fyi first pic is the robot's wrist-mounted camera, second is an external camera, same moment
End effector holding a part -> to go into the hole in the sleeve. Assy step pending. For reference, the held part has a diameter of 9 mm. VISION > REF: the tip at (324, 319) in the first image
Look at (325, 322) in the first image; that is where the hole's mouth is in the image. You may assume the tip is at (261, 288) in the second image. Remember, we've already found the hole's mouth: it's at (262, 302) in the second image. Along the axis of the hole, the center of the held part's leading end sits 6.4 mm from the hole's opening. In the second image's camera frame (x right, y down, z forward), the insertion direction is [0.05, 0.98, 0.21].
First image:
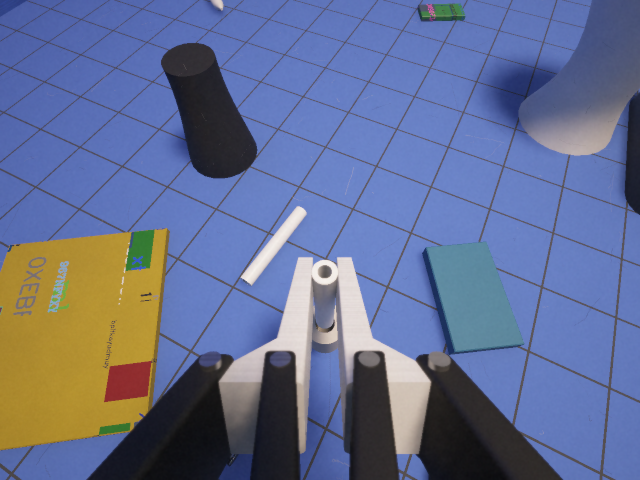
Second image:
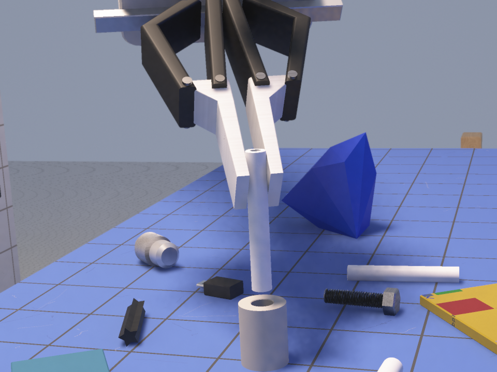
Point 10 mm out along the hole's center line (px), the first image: (325, 317)
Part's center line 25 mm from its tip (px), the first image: (324, 304)
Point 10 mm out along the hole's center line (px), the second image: (261, 281)
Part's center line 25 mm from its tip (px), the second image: (259, 234)
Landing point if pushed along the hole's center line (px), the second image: (262, 302)
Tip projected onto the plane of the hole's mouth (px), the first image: (324, 322)
